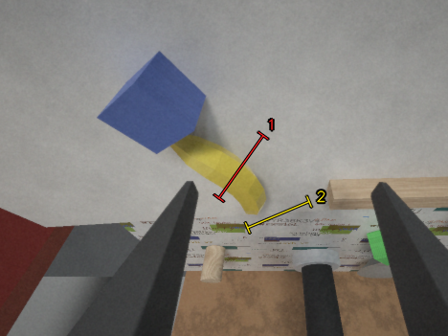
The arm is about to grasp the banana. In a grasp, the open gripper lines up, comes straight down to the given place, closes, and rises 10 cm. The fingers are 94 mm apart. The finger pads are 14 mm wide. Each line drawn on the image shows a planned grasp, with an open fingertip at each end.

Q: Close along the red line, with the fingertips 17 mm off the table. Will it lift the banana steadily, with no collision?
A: No.
